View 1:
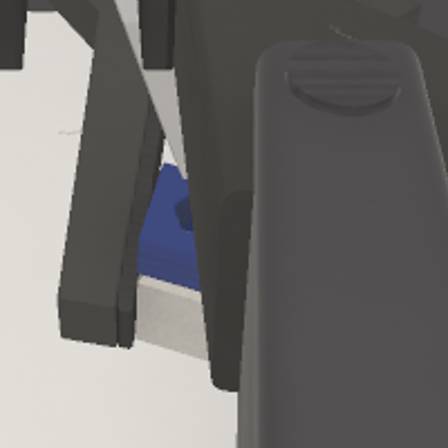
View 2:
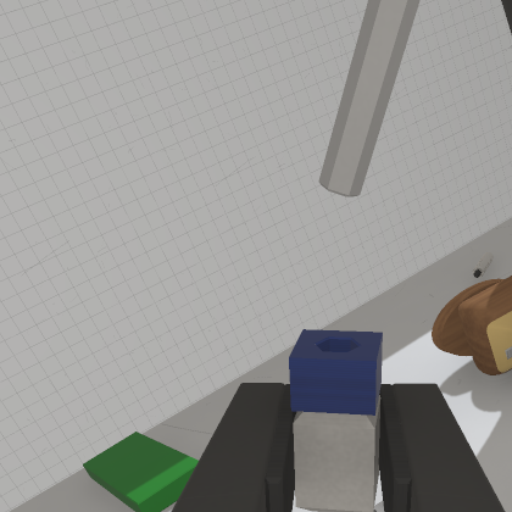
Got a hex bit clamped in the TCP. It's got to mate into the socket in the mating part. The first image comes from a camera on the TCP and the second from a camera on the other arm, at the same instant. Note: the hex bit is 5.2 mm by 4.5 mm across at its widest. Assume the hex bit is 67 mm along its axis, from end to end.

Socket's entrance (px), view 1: (199, 212)
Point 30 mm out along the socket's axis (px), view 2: (335, 75)
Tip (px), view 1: (201, 161)
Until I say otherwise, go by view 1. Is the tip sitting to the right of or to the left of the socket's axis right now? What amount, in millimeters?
Left, 0.4 mm
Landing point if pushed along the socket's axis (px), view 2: (339, 328)
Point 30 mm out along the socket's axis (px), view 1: (220, 30)
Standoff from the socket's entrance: 17.6 mm
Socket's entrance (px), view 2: (337, 344)
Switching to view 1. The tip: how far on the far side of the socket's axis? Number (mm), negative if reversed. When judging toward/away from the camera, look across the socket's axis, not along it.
-5.7
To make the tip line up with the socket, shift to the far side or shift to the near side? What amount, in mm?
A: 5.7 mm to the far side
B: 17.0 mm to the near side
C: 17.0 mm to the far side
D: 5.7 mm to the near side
A
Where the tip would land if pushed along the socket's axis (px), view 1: (190, 259)
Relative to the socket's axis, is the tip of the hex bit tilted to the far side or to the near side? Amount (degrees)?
Near side, 4°
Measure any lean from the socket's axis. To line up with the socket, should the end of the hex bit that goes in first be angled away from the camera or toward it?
away
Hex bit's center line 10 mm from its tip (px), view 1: (175, 89)
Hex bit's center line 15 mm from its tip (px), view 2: (378, 54)
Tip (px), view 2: (338, 190)
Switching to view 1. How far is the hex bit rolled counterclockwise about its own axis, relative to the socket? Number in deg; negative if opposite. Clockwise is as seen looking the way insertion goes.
5
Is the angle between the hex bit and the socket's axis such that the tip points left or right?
Right
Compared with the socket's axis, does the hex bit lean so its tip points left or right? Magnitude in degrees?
Right, 17°
